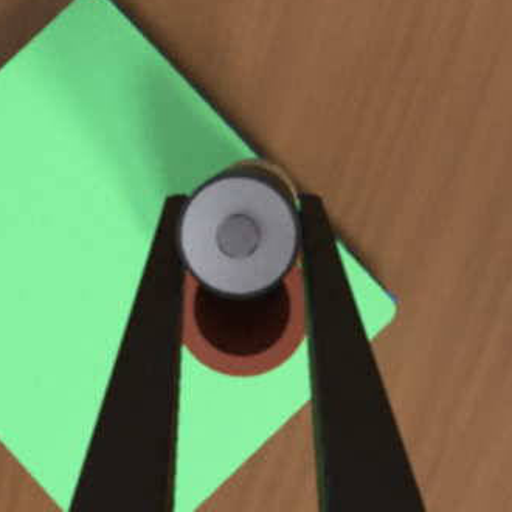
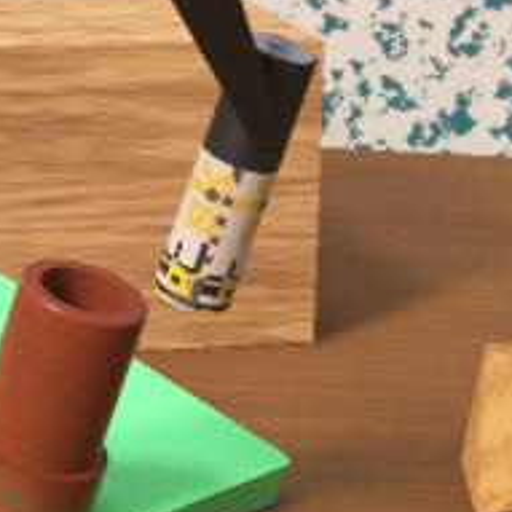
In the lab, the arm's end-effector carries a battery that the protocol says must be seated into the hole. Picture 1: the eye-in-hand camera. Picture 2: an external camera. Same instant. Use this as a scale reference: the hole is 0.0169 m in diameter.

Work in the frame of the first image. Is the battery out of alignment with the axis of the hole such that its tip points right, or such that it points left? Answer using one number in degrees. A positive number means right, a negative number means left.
2.8
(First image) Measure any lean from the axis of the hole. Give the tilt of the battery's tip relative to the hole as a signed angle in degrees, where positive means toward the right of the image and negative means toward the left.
+2.8°
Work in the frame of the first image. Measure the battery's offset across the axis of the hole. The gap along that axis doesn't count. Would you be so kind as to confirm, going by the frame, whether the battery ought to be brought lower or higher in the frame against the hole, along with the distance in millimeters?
Lower, 18.4 mm
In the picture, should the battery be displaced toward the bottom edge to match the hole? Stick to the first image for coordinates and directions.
Yes
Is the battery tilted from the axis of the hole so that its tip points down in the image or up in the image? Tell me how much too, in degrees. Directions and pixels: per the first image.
1.2° down
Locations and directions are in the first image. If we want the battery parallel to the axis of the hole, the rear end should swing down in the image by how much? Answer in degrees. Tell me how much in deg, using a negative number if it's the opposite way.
1.2
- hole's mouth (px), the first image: [241, 306]
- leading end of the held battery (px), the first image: [253, 200]
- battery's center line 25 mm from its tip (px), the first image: [247, 214]
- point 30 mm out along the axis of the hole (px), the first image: [241, 354]
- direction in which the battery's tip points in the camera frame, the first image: [0.08, 0.09, 0.99]
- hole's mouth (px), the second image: [85, 290]
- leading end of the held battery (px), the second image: [190, 297]
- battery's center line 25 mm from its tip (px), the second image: [234, 174]
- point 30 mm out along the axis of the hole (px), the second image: [134, 143]
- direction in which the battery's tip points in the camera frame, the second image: [-0.34, 0.88, 0.34]
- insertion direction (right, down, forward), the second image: [-0.33, 0.86, 0.38]
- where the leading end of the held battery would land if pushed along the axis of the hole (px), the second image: [184, 315]
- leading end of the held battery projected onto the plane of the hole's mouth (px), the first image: [253, 198]
